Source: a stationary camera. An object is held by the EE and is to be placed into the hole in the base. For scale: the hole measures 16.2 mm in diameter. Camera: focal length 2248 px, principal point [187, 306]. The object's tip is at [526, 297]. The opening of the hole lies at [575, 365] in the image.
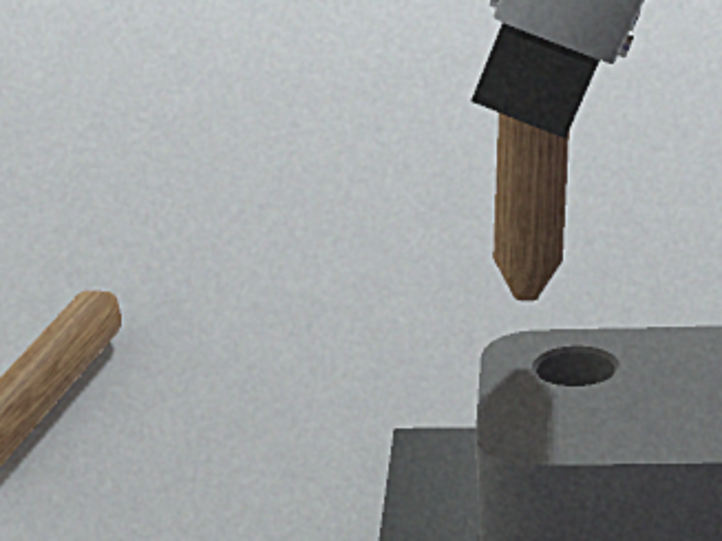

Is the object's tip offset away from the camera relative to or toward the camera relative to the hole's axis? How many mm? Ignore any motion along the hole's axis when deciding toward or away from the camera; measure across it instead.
11.9 mm away
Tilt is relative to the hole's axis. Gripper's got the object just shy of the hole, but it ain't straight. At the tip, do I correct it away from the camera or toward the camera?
Away
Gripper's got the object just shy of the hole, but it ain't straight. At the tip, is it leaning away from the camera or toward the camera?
Toward
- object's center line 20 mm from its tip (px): [530, 208]
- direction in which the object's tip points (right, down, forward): [0.01, 0.94, 0.34]
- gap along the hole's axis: 10.5 mm
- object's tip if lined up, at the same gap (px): [574, 321]
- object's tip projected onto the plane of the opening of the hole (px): [527, 341]
